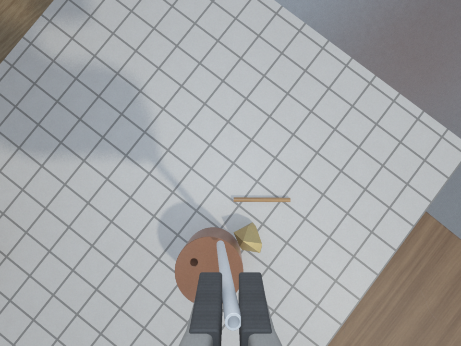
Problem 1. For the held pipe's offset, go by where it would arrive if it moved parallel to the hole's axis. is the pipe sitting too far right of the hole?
yes
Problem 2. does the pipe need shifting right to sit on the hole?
no
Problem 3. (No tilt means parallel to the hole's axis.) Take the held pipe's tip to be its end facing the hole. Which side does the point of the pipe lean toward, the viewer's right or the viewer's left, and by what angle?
The viewer's left, 5°
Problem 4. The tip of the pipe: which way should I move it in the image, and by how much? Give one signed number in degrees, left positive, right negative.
-5°
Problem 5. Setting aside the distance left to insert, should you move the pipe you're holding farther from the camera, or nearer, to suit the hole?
Farther
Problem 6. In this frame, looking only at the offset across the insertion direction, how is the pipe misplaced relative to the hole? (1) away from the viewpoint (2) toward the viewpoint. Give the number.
2
